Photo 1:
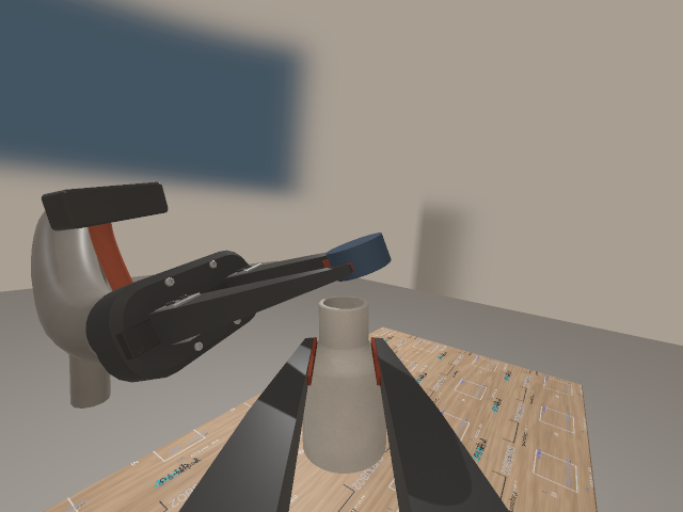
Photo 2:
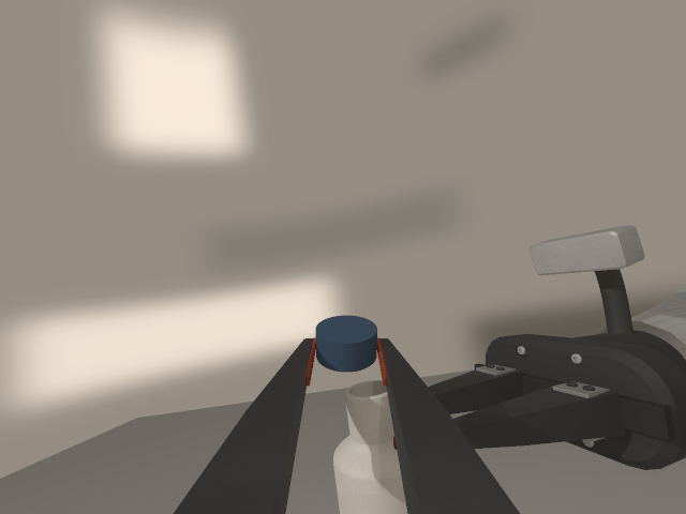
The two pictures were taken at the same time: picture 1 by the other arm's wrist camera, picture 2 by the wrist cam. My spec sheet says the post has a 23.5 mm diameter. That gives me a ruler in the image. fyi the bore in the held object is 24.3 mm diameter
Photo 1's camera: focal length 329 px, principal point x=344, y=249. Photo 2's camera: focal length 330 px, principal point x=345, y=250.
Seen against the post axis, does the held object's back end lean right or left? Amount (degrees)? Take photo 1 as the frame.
20° left
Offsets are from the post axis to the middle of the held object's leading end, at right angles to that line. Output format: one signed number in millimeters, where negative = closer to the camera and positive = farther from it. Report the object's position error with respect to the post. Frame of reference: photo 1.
5.7
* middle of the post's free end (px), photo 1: x=343, y=302
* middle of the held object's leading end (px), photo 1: x=363, y=269
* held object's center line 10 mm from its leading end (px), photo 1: x=356, y=250
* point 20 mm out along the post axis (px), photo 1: x=343, y=260
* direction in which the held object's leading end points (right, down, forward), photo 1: [0.35, 0.93, 0.12]
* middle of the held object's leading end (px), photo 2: x=346, y=355
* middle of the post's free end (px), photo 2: x=370, y=388
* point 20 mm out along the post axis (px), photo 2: x=363, y=343
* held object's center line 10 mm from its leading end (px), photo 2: x=346, y=335
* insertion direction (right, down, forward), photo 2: [0.14, 0.99, -0.09]
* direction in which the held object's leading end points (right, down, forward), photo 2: [0.00, 0.97, 0.23]
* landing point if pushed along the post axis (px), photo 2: x=350, y=386
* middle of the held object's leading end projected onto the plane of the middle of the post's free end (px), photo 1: x=363, y=299
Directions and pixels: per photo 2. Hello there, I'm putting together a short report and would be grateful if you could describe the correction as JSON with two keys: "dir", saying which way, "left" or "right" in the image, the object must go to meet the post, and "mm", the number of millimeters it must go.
{"dir": "right", "mm": 8.7}
